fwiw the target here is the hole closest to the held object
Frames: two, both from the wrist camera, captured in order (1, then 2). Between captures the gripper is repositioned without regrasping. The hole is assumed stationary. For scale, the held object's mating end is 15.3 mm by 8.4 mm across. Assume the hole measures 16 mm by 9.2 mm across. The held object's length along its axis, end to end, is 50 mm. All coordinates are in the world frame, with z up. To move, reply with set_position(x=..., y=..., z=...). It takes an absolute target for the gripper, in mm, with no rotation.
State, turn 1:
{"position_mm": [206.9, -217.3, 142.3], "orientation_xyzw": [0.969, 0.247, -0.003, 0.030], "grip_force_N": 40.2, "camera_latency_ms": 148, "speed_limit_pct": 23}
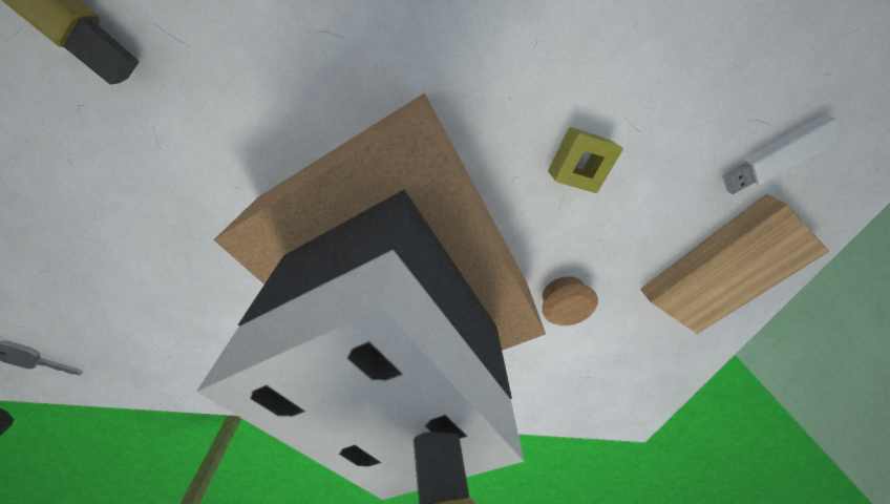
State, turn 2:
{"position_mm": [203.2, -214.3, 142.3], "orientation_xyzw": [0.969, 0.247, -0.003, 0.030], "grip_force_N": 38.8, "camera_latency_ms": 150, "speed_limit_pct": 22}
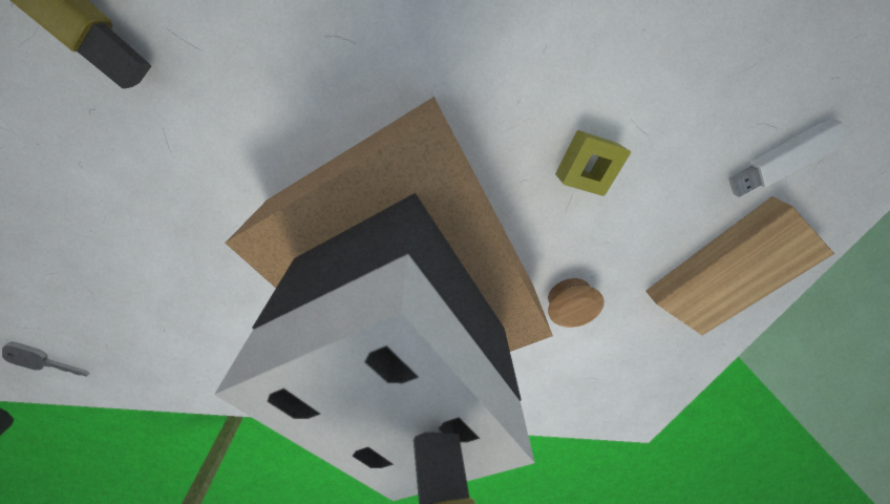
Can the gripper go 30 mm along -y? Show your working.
Now at [203.2, -214.3, 142.3]
Move by [0.0, -30.0, 0.0]
x: 203.2 + 0.0 = 203.2
y: -214.3 - 30.0 = -244.3
z: 142.3 + 0.0 = 142.3
=> set_position(x=203.2, y=-244.3, z=142.3)
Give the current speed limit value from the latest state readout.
22%
